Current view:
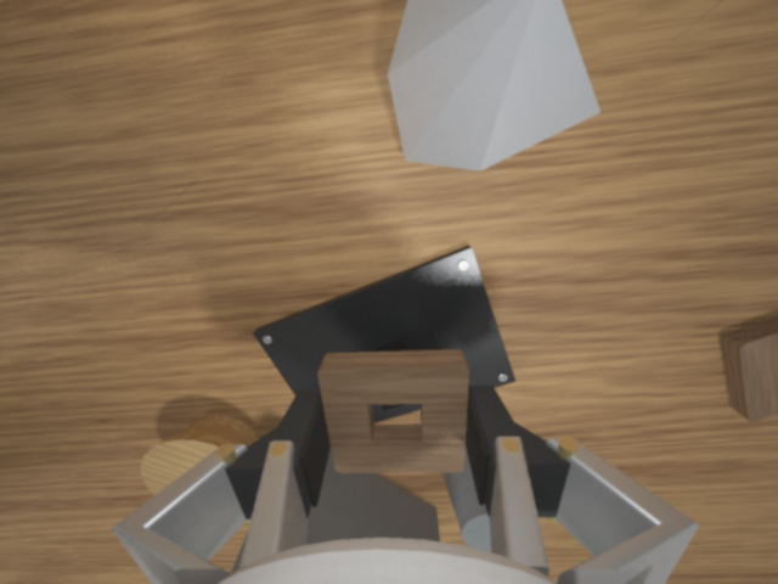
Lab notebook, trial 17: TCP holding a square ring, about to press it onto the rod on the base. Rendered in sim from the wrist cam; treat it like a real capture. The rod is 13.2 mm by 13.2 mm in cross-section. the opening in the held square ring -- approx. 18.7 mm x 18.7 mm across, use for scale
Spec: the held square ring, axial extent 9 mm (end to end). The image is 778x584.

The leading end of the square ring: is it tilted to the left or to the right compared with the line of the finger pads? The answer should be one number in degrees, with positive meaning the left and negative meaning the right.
-0.5
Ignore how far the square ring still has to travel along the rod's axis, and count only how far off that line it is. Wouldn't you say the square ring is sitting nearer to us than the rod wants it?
No
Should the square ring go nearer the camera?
Yes
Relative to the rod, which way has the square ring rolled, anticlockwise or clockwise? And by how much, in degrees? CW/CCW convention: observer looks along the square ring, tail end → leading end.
19.8 deg clockwise
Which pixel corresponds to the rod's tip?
(392, 397)
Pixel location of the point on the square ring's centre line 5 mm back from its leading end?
(395, 415)
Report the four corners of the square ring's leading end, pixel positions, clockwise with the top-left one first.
(323, 353), (463, 348), (459, 451), (340, 452)
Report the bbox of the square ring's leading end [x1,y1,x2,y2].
[323, 348, 463, 452]
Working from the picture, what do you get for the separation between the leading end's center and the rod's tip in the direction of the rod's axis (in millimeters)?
2
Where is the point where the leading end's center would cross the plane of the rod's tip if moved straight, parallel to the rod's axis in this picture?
(396, 402)
